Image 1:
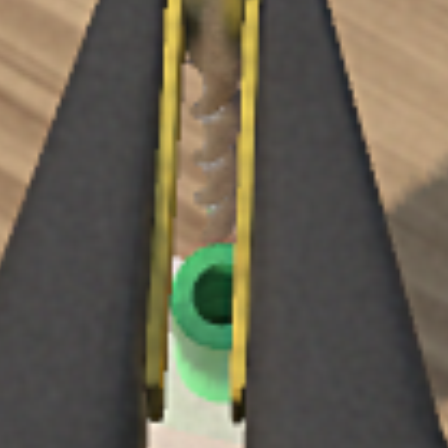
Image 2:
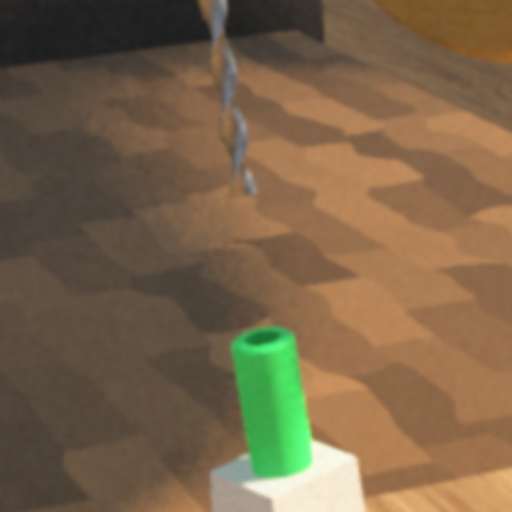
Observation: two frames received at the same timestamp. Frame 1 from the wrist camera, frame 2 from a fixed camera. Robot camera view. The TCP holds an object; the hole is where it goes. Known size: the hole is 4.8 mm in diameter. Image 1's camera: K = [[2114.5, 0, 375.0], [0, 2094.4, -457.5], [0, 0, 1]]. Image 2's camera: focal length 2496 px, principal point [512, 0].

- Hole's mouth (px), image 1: [222, 294]
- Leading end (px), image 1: [219, 227]
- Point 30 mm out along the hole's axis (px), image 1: [220, 169]
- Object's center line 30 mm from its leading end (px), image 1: [215, 72]
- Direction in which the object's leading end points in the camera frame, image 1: [-0.05, 0.57, 0.82]
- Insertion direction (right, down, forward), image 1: [-0.05, 0.57, 0.82]
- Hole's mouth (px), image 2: [262, 338]
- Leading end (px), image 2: [243, 194]
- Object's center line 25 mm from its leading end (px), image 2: [213, 7]
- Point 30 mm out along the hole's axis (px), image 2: [227, 119]
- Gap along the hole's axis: 19.6 mm
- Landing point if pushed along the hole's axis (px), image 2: [266, 336]
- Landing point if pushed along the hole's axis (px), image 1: [221, 302]
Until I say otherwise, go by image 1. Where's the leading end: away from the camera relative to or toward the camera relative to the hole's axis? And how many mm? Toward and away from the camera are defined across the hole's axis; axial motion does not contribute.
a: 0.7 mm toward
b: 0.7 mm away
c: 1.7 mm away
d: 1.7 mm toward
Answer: a
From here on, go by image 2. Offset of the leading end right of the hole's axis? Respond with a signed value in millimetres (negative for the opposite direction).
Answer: +0.5
